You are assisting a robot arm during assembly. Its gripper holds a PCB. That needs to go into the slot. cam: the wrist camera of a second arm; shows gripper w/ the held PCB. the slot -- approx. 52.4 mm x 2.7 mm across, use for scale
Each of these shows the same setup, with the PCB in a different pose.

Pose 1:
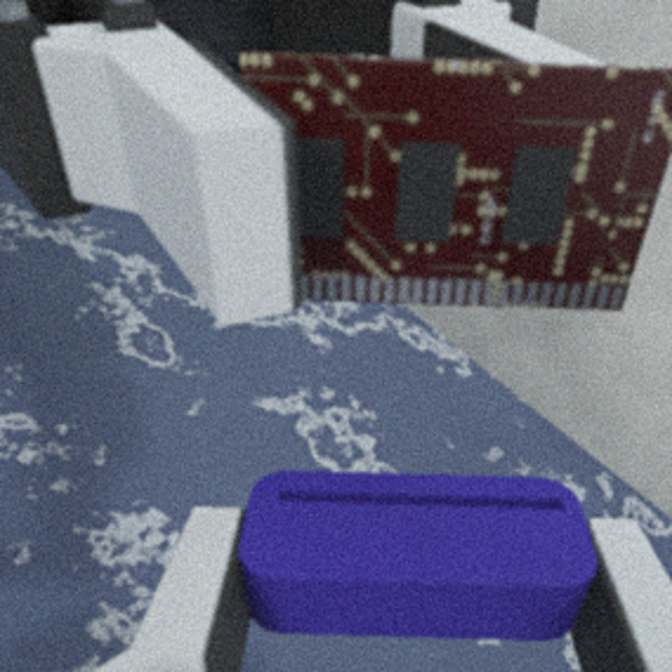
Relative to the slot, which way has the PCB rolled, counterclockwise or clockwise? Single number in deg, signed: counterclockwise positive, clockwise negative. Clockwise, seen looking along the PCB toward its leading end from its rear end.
0
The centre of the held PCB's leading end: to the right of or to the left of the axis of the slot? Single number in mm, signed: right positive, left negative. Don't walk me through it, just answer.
0
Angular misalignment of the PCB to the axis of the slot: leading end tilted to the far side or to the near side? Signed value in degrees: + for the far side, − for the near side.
0
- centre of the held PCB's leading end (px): (441, 303)
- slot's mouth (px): (420, 500)
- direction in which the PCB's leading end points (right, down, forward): [-0.03, 0.70, 0.71]
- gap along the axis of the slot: 40 mm

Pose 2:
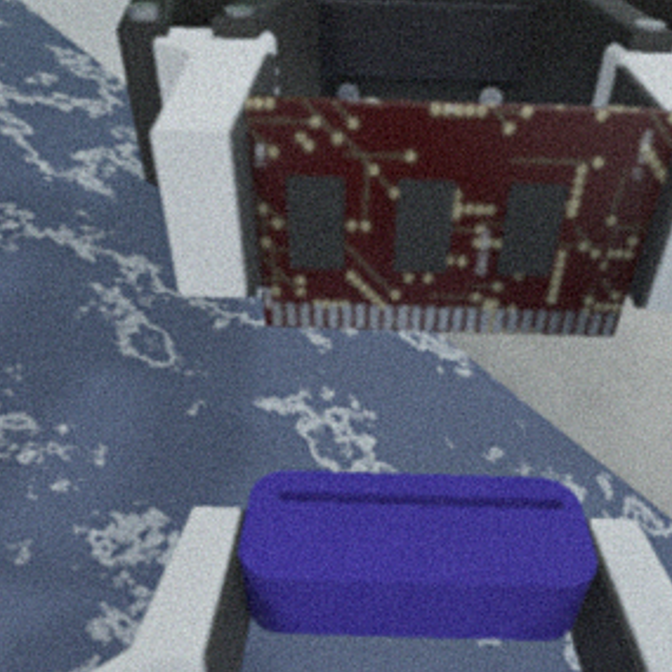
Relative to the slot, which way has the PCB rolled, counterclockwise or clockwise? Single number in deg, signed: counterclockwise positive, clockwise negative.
0
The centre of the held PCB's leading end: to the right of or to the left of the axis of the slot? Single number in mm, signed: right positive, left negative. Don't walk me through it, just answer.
0
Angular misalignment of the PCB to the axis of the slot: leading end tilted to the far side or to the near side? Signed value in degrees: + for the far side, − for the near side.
0
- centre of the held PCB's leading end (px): (439, 329)
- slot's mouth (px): (420, 500)
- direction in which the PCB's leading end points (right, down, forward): [-0.03, 0.70, 0.71]
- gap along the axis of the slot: 36 mm

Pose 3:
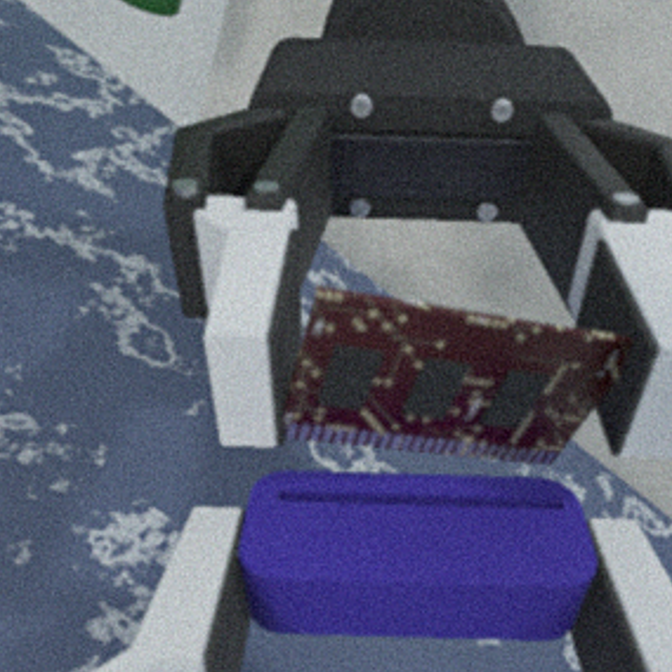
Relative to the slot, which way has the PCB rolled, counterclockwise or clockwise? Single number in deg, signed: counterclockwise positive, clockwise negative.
+9
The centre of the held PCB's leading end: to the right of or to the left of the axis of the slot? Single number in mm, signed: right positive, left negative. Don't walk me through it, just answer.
-1
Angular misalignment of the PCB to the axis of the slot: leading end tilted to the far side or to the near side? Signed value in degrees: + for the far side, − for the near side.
+6
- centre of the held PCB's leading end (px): (421, 449)
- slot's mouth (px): (420, 500)
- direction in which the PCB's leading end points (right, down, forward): [-0.28, 0.58, 0.77]
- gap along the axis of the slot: 10 mm

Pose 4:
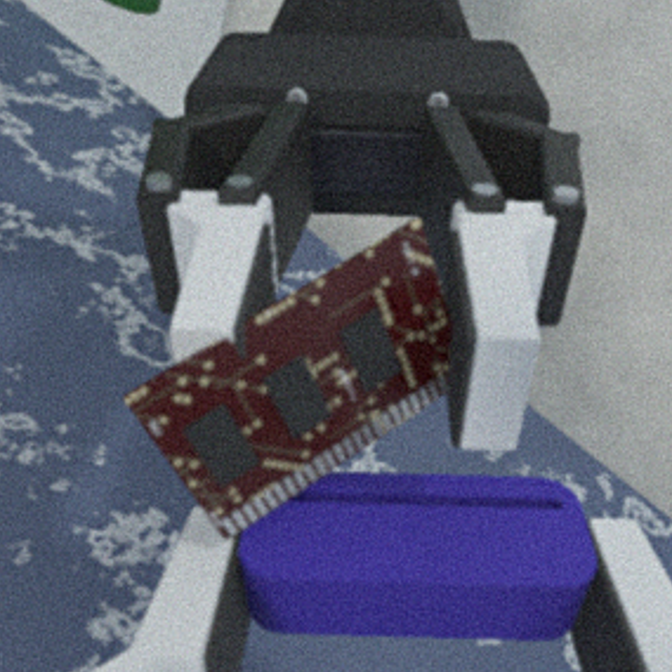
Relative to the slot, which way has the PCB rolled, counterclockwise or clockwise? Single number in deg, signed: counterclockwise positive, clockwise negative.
+31
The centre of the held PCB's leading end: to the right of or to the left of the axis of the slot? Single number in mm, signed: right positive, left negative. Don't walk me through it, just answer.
-13
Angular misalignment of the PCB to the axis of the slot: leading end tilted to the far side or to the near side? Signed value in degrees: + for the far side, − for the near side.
-1
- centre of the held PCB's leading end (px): (349, 455)
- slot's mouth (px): (420, 500)
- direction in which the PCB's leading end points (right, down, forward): [0.34, 0.69, 0.64]
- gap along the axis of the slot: 10 mm

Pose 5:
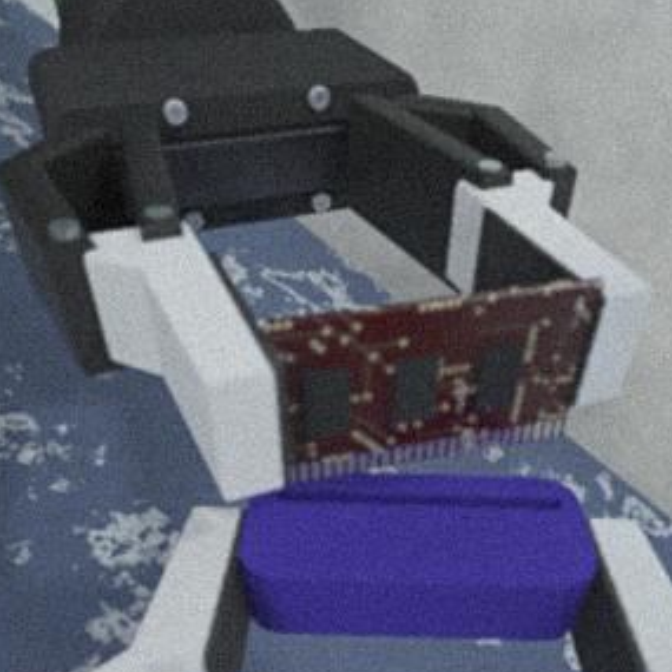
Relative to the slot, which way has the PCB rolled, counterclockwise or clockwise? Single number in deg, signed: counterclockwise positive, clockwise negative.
+17
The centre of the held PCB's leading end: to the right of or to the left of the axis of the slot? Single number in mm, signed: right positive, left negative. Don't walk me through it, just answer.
0
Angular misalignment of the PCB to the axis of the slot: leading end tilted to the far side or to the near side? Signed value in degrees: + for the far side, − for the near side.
0
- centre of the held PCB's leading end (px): (425, 457)
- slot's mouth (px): (420, 500)
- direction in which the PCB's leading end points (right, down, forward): [-0.03, 0.70, 0.71]
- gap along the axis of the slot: 10 mm

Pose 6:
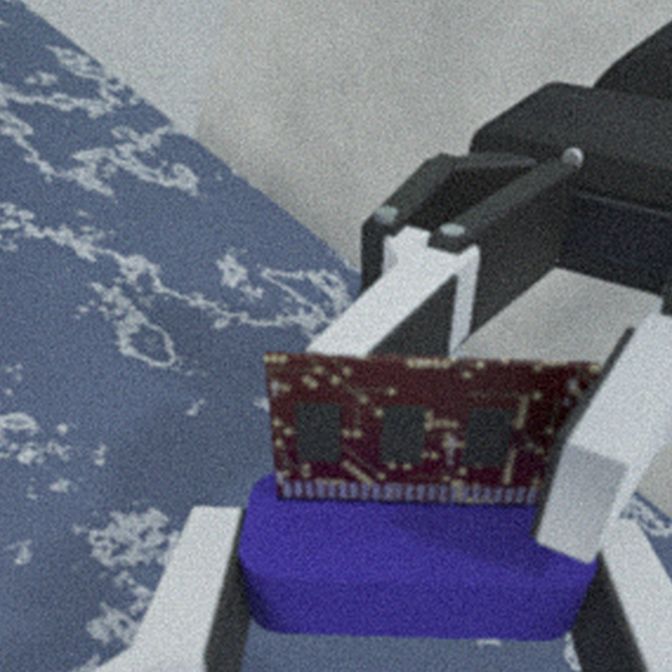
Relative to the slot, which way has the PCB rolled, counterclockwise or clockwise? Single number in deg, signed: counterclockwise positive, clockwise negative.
0
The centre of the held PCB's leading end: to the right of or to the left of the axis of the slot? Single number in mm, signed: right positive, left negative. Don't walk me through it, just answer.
-1
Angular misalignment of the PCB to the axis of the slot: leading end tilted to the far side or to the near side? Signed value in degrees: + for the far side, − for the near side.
0
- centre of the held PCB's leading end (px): (417, 498)
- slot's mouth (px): (420, 500)
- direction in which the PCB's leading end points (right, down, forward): [-0.03, 0.70, 0.71]
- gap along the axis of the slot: 0 mm

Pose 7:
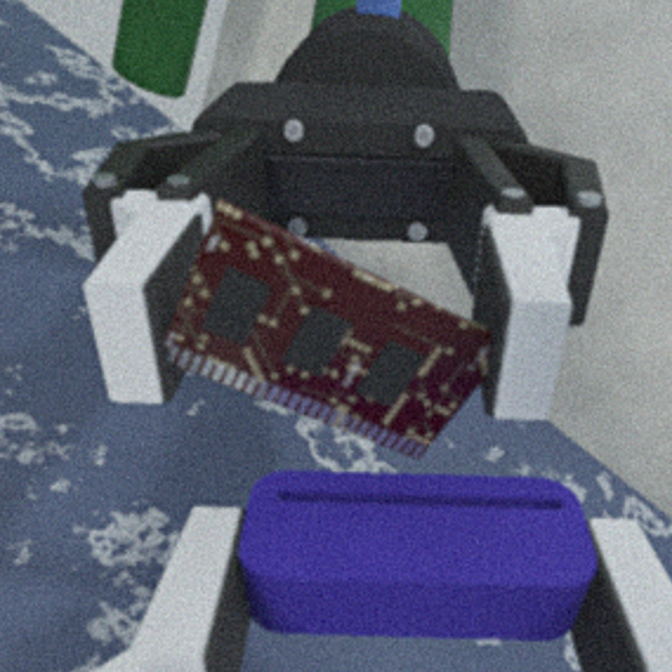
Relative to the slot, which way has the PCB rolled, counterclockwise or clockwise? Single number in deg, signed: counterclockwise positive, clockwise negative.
+3
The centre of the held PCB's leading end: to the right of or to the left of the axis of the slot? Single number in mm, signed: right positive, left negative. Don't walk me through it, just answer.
-23
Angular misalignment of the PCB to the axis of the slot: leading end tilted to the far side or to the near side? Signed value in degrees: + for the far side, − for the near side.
+1
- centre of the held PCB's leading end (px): (297, 410)
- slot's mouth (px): (420, 500)
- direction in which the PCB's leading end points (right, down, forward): [-0.48, 0.60, 0.64]
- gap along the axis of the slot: 12 mm

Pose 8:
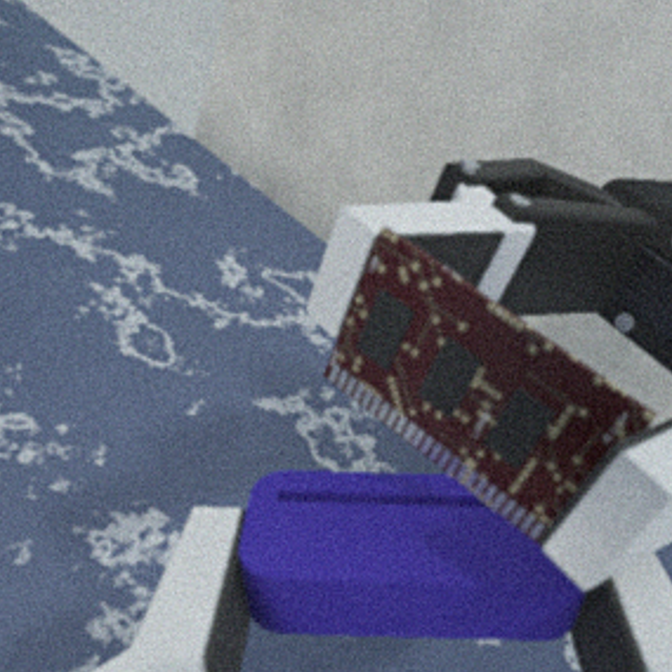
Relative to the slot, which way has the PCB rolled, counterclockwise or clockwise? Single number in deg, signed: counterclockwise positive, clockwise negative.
-36
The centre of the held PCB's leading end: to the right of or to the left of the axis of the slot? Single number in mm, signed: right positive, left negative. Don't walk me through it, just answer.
+1
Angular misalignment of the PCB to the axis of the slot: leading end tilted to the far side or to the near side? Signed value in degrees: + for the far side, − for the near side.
-4
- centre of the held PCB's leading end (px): (431, 458)
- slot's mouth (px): (420, 500)
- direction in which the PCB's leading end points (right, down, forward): [-0.35, 0.67, 0.65]
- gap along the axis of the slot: 8 mm
